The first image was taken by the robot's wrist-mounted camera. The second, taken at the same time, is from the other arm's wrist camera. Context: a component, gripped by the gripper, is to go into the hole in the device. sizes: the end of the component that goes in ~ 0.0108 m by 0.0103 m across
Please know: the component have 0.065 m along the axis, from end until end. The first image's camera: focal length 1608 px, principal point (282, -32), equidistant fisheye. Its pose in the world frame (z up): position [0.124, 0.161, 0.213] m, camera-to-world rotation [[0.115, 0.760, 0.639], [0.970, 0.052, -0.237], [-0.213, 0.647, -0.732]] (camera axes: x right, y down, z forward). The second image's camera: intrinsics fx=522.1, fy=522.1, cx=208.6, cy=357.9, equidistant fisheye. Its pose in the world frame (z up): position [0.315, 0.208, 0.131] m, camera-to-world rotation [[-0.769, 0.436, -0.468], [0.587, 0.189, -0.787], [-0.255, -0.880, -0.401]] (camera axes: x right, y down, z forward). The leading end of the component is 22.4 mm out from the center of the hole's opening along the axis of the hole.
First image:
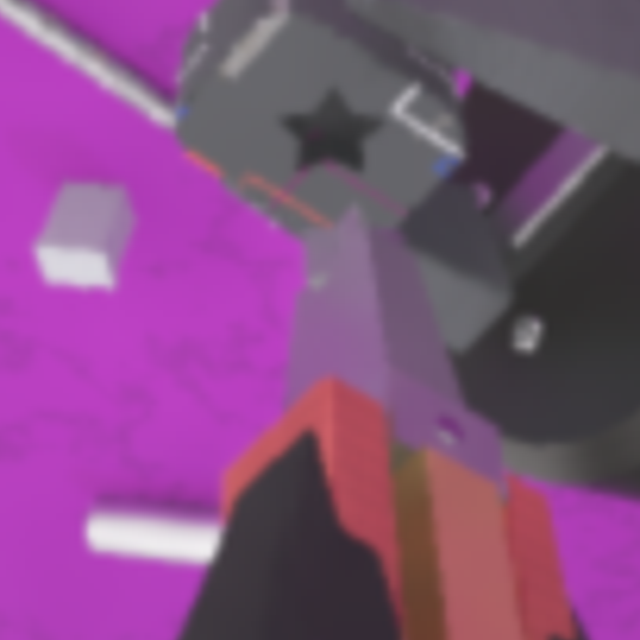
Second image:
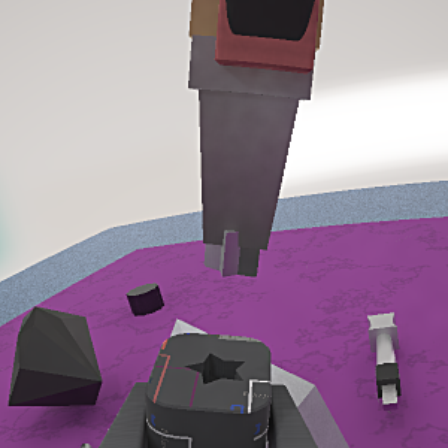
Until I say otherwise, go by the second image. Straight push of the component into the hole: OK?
No. Swing the component's rear end 2° left, pivoting on its tip. Move the component 0.0022 m left. Then slide it straight in.

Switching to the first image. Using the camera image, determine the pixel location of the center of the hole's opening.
(331, 134)

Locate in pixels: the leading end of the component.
(351, 243)

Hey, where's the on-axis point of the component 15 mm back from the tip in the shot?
(359, 333)

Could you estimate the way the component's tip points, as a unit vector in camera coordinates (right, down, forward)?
[-0.02, -0.46, 0.89]

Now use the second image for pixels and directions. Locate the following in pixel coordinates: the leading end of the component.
(233, 269)

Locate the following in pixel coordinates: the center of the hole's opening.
(217, 368)

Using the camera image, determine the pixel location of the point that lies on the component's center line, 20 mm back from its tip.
(243, 166)

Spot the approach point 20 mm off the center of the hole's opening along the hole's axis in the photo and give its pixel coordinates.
(221, 280)

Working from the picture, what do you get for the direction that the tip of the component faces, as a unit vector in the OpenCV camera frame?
[-0.08, 0.88, 0.48]

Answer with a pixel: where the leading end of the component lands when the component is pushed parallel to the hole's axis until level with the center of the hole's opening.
(227, 370)

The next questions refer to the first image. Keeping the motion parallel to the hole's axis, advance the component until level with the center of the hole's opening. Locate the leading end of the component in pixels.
(344, 123)
